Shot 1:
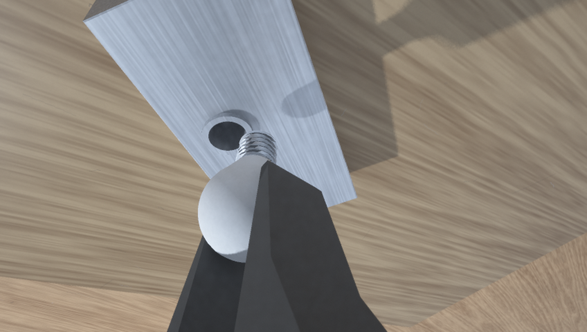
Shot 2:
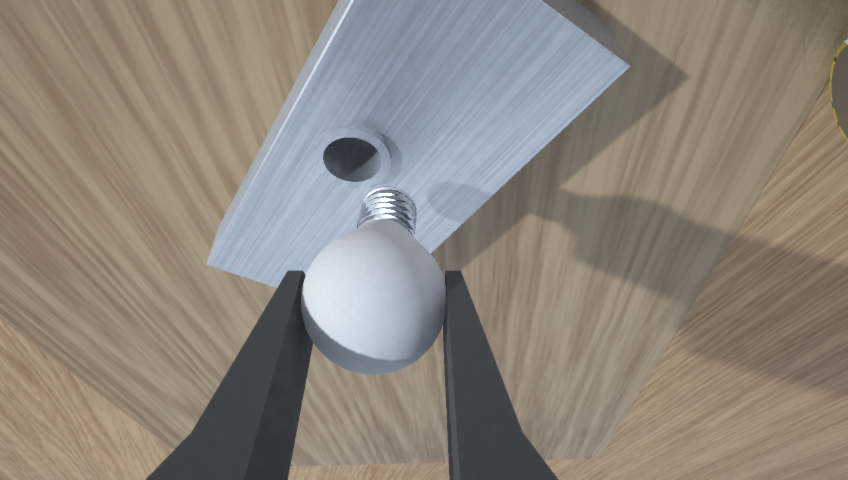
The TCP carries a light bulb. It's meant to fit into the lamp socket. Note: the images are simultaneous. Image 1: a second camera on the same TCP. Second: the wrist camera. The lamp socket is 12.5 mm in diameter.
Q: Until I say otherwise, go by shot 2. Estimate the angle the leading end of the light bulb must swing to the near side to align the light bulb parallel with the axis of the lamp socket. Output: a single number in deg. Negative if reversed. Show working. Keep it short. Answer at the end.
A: If it were straight, the light bulb would be seen about 46° from end-on
It's seen about 37° from end-on
Its rear end leans 46 - 37 = 9° to the near side, so its leading end points to the far side
Answer: 9
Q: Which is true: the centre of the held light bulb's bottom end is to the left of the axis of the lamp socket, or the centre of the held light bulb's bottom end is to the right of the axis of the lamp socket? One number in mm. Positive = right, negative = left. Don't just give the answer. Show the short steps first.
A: Leading end at x=389, y=207, lamp socket at x=352, y=160
Gap along the axis ≈ 8.5 mm
Pushed straight in, it lands at x=390, y=180
Its miss has a component of 40.0 px right
Scale that way ≈ 4.6 px/mm
Offset = 40.0 / 4.6 = 8.7 mm
Answer: 8.7
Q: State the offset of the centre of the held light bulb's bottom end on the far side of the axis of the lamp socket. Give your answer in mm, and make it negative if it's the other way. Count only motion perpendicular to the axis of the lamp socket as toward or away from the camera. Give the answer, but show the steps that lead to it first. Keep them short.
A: Shot 2: leading end at x=389, y=207, lamp socket at x=352, y=160
Shot 1: leading end at x=258, y=144, lamp socket at x=227, y=136
Let g be the gap along the axis, d the offset away from shot 2's camera, and s the offset to the right in shot 2
s ≈ 8.7 mm
In shot 2 it looks 8.7 mm out along the axis: 0.66 g + 0.75 d - 0.04 s = 8.7
In shot 1 it looks 9.2 mm across the axis (right is positive): 0.77 d + 0.64 s = 9.2
Solving: g = 8.3 mm, d = 4.7 mm
Answer: 4.7
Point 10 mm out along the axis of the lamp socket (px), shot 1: x=228, y=157
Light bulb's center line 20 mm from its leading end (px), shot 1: x=251, y=191
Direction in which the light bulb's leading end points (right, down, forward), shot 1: [0.02, -0.66, 0.75]
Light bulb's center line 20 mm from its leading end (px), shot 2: x=379, y=272
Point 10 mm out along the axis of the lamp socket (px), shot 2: x=348, y=193
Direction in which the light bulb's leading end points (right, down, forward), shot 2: [0.05, -0.64, 0.77]
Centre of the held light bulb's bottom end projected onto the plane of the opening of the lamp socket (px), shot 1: x=256, y=127
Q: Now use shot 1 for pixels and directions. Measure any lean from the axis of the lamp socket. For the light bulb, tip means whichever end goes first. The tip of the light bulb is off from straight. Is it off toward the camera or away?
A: away
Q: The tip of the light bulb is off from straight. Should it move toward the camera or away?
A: toward
